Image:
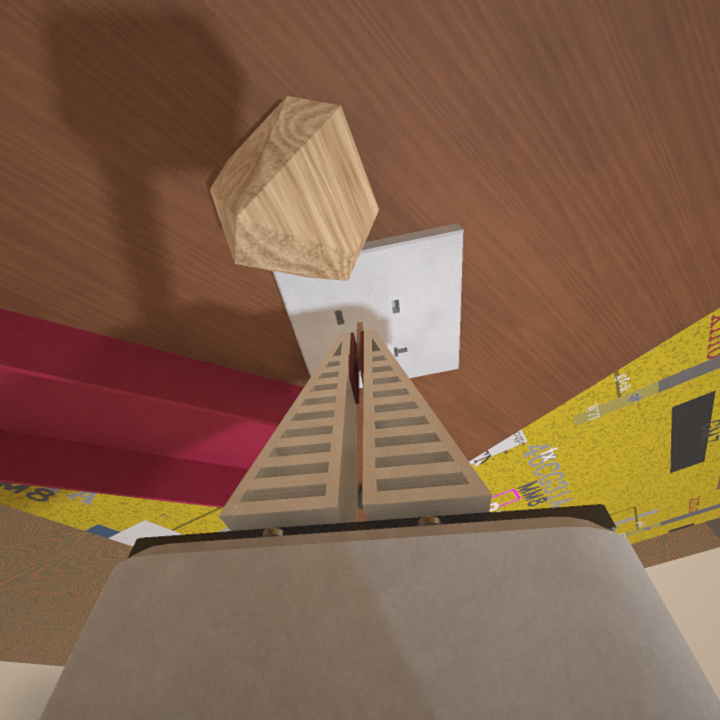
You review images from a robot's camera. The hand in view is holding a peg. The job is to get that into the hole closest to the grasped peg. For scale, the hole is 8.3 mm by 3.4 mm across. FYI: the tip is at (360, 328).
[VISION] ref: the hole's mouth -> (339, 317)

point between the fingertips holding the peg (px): (360, 345)
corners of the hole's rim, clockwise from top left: (334, 311), (341, 310), (344, 324), (337, 325)
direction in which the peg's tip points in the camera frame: [0.00, -0.64, 0.77]
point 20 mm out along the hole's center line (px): (342, 343)
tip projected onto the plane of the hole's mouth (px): (358, 317)
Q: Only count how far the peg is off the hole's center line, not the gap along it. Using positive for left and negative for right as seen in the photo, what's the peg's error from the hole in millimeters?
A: -9 mm
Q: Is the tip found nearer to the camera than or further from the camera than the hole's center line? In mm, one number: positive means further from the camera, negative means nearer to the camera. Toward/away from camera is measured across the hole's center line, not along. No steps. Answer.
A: +1
